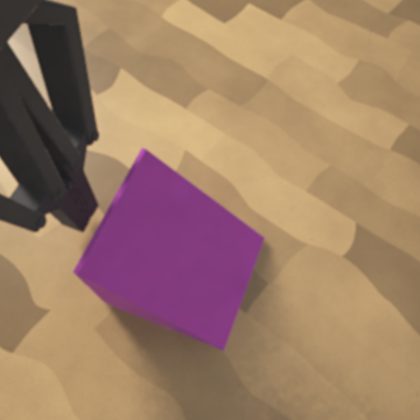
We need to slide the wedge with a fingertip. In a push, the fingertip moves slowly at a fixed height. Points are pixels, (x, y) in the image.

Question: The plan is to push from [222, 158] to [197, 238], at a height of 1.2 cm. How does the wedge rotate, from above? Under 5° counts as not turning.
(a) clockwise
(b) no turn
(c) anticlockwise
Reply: a
